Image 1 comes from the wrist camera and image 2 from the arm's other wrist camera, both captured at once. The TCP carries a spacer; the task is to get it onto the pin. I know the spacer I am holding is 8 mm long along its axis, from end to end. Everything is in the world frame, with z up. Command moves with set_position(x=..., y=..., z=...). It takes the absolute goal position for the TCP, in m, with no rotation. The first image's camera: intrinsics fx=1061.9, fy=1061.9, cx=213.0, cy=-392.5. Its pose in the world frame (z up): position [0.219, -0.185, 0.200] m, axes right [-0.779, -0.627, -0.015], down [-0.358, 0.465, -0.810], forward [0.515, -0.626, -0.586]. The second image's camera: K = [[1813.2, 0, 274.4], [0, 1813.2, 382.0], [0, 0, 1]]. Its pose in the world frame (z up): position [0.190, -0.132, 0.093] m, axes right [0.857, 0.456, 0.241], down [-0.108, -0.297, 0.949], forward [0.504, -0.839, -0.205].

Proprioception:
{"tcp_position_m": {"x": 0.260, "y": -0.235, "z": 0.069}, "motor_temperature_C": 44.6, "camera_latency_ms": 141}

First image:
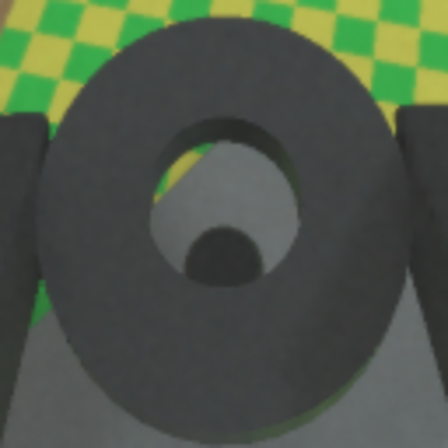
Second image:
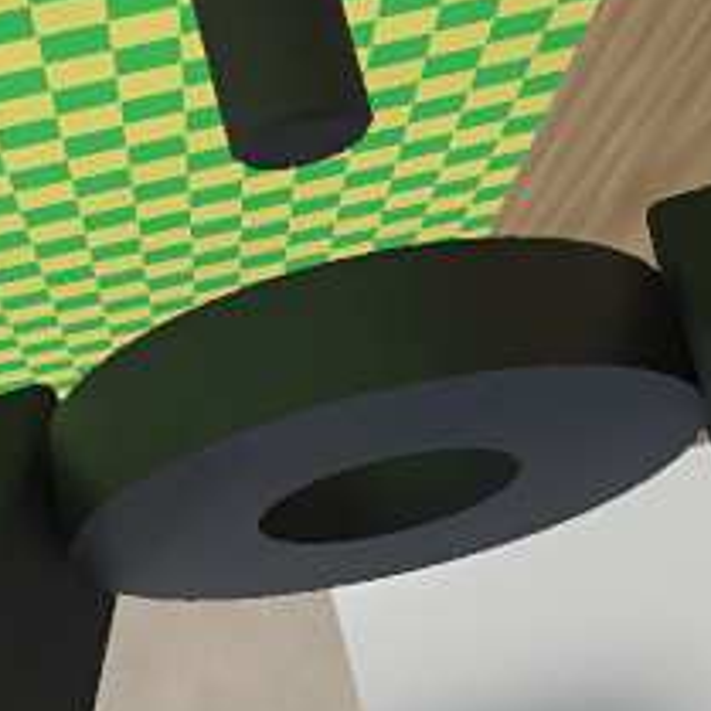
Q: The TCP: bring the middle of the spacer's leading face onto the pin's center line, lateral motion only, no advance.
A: set_position(x=0.262, y=-0.237, z=0.069)
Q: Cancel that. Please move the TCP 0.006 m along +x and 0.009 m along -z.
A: set_position(x=0.266, y=-0.235, z=0.060)
